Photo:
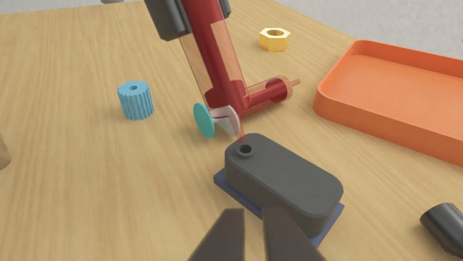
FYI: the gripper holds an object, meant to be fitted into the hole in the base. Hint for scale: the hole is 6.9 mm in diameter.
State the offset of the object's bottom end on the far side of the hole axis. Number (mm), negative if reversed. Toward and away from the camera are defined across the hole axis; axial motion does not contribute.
1.1
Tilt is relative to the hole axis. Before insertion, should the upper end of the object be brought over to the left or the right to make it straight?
right
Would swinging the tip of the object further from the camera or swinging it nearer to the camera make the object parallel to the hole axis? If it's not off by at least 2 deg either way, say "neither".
Further
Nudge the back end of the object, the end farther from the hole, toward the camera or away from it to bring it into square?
Toward the camera
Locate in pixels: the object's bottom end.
[242, 140]
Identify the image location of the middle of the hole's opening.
[245, 148]
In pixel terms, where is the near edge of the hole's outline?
[245, 153]
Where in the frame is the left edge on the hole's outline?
[238, 148]
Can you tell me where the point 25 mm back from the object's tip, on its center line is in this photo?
[226, 97]
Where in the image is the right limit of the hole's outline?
[251, 149]
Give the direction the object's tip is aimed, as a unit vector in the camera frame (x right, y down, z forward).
[0.33, 0.86, 0.40]
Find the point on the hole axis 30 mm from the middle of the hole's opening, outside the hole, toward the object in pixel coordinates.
[248, 102]
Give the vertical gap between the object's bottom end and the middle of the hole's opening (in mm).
5.0
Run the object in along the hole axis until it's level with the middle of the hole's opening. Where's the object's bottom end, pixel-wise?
[242, 147]
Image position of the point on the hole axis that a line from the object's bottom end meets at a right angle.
[245, 142]
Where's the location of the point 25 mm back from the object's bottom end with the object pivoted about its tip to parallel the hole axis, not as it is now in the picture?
[244, 101]
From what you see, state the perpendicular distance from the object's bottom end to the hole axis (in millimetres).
2.2
